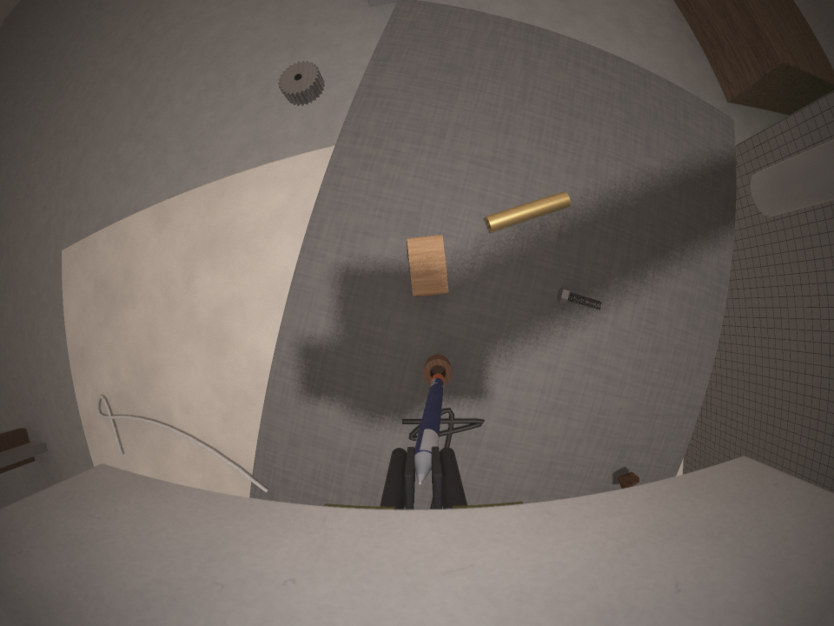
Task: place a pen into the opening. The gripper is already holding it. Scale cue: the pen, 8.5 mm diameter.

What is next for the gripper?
Tilt the pen's back end 2.5 degrees right, pivoting on its leading end. Shift the pen 1.1 mm up in the image. Then push it straight in.

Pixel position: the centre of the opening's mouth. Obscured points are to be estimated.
(437, 373)

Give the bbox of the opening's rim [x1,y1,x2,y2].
[430, 366, 445, 380]

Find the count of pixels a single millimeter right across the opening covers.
1.4

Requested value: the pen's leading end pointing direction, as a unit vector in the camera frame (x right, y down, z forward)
[0.08, -0.03, 1.00]

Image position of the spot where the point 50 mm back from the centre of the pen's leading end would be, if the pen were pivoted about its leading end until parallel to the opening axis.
(438, 396)

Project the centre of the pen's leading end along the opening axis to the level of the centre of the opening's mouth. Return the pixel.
(437, 374)

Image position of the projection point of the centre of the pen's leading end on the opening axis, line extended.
(438, 377)
